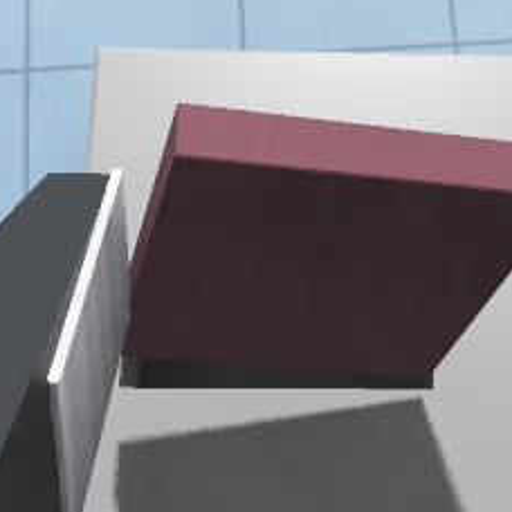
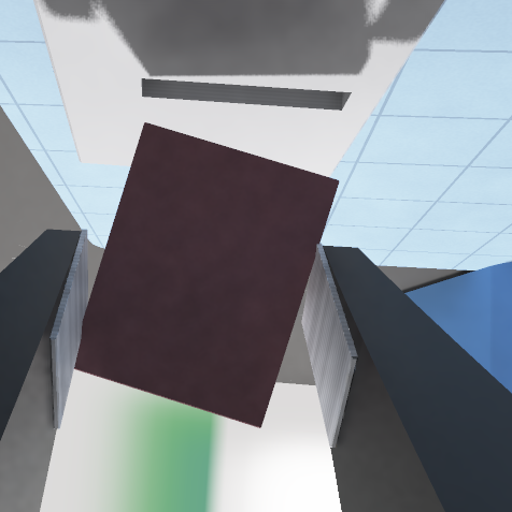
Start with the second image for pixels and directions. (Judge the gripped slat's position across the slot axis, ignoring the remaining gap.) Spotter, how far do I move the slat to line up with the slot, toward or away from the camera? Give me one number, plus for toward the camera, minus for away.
-1.1 mm

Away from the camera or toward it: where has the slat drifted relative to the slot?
Toward it

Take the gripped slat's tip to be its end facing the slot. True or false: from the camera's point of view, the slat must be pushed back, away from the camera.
True

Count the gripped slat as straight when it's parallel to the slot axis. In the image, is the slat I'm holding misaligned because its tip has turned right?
Yes

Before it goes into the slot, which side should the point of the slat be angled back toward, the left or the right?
It should be angled back toward the left.

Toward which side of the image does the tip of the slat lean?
Right

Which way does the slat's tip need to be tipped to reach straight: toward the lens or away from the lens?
Away from the lens, by 9°.
